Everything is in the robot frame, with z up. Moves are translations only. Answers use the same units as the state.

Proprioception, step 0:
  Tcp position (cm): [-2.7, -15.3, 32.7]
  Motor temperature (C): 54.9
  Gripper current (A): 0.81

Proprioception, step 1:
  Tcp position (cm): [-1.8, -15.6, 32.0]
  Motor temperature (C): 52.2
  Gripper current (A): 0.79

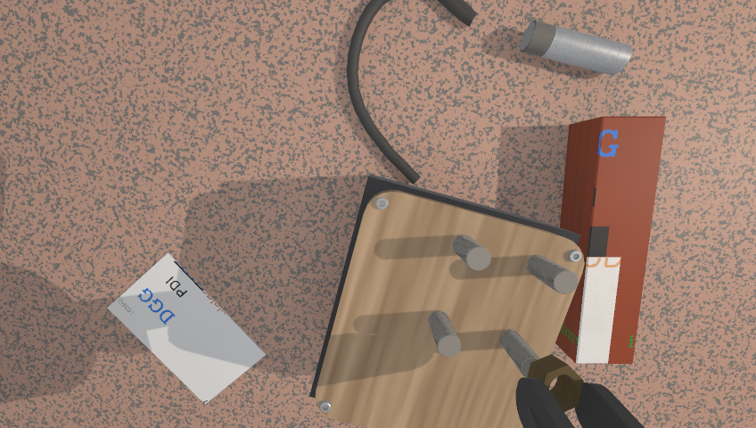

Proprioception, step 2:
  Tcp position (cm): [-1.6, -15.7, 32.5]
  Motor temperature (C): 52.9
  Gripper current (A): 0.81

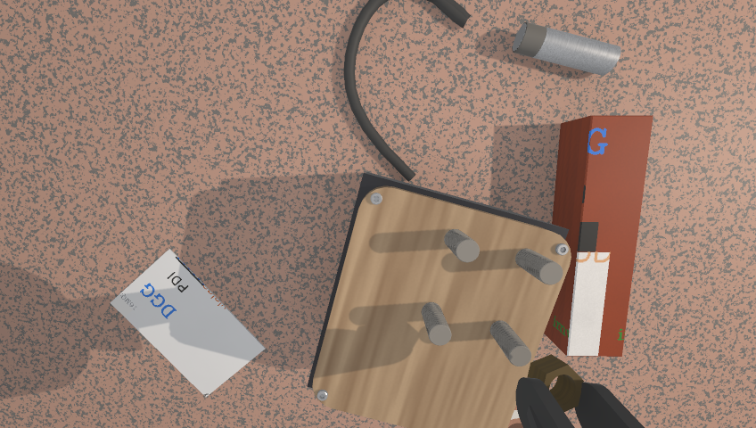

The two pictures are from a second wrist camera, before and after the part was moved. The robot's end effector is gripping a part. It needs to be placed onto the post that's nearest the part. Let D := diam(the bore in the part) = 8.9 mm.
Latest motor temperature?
52.9 C

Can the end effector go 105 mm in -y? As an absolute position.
[-1.6, -26.2, 32.5]

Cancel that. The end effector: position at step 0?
[-2.7, -15.3, 32.7]

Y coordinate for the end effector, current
-15.7 cm
